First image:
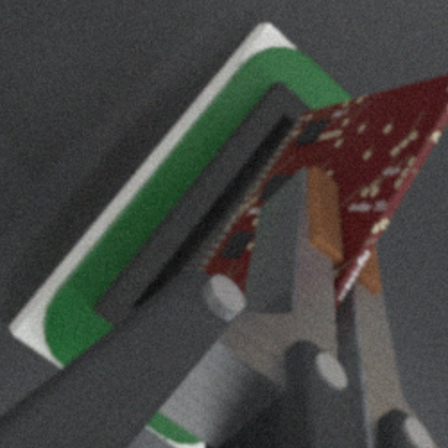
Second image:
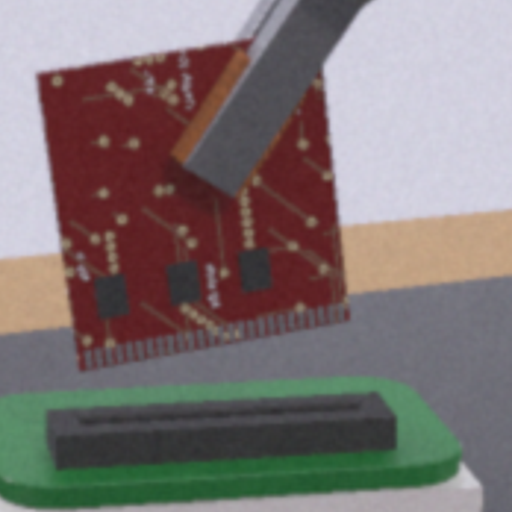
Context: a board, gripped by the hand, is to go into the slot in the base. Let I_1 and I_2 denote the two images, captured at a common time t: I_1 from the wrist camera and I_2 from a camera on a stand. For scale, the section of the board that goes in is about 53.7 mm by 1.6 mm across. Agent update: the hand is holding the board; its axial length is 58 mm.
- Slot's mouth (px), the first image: (217, 212)
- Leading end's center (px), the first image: (238, 211)
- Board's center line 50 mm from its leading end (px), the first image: (364, 207)
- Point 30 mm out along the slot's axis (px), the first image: (259, 224)
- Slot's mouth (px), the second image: (221, 413)
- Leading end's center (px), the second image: (215, 345)
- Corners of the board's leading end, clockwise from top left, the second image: (82, 369), (344, 319), (347, 322), (83, 372)
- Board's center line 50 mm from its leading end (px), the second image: (183, 91)
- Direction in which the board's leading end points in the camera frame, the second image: [0.11, 0.94, 0.31]
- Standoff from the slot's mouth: 13.9 mm
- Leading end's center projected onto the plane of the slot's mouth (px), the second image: (214, 413)
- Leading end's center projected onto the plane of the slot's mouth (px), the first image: (220, 207)
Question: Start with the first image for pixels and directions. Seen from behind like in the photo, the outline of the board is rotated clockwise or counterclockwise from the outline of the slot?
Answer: counterclockwise
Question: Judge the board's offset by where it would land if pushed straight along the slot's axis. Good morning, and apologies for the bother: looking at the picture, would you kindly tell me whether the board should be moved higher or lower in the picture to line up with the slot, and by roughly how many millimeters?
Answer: Lower, by 1.4 mm
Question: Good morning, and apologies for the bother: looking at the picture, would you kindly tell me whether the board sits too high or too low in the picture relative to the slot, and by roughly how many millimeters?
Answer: Too high, by 1.4 mm
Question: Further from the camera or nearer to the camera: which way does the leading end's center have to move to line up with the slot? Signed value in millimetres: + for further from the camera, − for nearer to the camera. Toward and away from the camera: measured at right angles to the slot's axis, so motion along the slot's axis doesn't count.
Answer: -0.4
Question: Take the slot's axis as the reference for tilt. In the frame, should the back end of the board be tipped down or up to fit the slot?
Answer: down
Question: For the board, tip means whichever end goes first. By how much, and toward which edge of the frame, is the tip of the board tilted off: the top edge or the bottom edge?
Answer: 7° toward the bottom edge
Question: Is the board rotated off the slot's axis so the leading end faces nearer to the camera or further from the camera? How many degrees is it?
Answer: Nearer, 4°
